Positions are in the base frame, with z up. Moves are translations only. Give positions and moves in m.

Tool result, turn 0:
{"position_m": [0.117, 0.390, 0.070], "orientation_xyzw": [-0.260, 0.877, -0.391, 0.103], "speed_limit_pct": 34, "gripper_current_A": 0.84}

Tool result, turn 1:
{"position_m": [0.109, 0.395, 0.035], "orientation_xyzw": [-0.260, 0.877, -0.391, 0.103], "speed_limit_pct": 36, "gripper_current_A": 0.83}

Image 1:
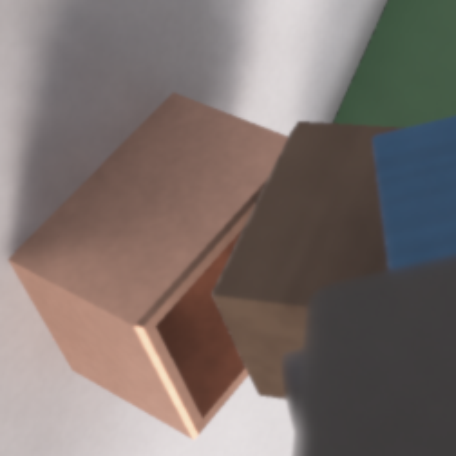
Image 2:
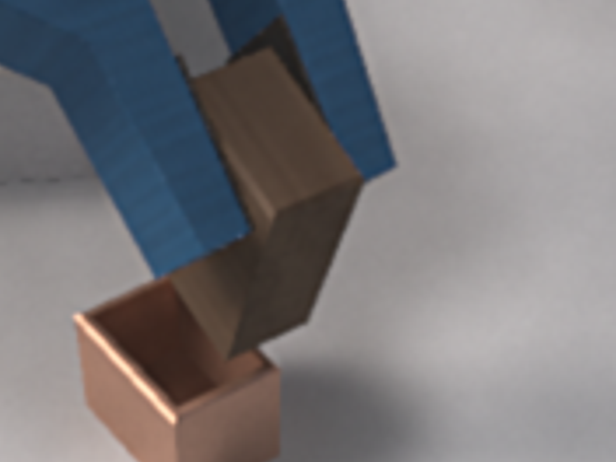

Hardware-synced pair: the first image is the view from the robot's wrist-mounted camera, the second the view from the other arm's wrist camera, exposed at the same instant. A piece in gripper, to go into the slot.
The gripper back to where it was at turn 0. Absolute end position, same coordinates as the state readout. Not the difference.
[0.117, 0.390, 0.070]
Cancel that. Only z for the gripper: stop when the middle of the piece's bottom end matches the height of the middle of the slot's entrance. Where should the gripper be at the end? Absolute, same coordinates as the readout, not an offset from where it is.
[0.109, 0.395, 0.030]
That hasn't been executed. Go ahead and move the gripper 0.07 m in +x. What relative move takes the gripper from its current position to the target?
[0.070, 0.000, 0.000]
